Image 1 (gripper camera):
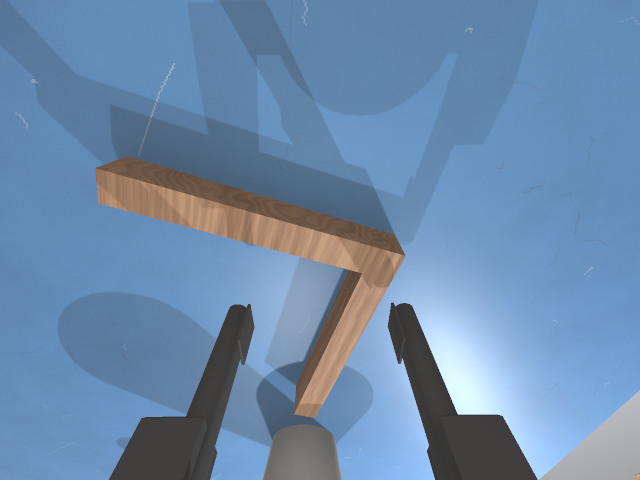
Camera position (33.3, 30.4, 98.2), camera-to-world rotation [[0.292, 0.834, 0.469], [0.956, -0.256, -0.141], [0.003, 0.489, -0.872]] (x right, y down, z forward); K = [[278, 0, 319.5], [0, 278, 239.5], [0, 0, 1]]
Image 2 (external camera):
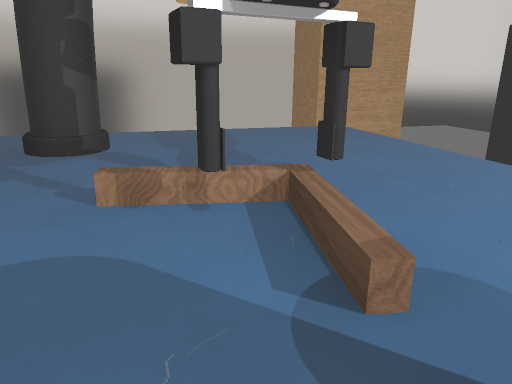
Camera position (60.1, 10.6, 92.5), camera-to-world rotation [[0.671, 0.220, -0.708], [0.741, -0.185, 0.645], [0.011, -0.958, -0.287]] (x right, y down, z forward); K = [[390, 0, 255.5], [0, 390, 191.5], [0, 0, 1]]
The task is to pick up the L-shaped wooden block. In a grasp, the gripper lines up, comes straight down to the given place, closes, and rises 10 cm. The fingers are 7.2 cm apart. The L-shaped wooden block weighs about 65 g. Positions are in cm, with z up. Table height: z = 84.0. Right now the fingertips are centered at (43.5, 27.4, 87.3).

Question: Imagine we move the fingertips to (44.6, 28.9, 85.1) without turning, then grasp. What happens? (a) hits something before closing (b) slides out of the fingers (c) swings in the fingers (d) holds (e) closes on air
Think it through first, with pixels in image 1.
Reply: Open fingertips: (291, 296) and (410, 295)
Their height above the table: 1.1 cm
Way in: clear.
The fingers overlap it by 1.1 cm from their tips.
Width at the pads: 2.2 cm
Once gripped, the pads press on it head-on.
Weight: about 65 g
Center of mass: (302, 289), 3.4 cm horizontally from the middle of where it's gripped
The pads can hold that.
Answer: d
